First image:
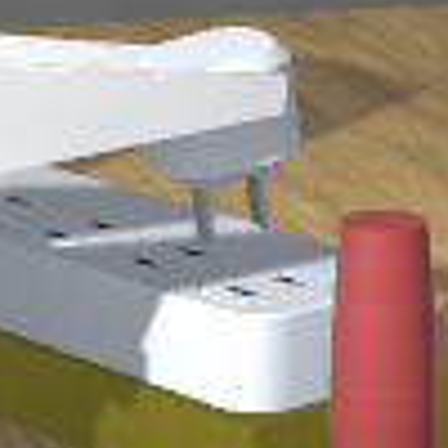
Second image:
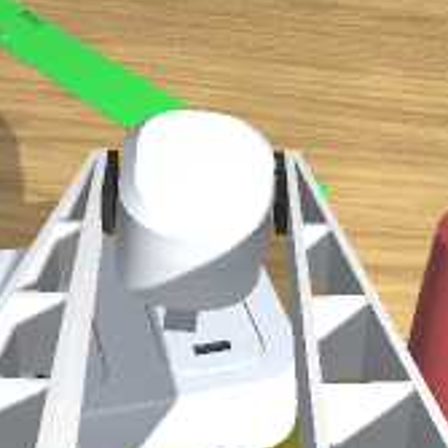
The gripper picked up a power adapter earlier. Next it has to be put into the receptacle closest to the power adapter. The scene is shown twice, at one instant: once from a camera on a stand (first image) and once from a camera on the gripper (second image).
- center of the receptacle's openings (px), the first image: [265, 286]
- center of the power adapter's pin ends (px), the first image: [233, 233]
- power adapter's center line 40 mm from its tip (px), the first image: [209, 54]
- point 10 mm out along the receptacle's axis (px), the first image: [264, 240]
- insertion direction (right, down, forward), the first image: [0.00, 0.96, 0.28]
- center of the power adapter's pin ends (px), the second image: [180, 304]
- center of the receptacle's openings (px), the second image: [204, 327]
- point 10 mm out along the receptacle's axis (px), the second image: [205, 292]
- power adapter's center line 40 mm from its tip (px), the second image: [198, 165]
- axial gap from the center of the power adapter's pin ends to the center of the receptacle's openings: 10.9 mm
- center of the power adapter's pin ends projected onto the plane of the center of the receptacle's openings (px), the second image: [179, 342]
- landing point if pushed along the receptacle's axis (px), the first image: [234, 283]
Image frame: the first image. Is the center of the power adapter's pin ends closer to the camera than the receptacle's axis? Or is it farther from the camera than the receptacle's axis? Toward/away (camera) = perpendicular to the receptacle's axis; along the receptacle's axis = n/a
farther
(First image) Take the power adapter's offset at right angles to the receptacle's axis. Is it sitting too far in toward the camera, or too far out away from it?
Too far out away from it
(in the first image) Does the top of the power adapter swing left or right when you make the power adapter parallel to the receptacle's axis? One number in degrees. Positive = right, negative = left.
6
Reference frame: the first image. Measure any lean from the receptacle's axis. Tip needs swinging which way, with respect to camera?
Toward the camera.
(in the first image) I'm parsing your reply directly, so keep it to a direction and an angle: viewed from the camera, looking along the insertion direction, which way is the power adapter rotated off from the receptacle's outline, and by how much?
clockwise 16°
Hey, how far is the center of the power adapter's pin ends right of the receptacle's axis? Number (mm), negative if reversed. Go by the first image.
-6.5
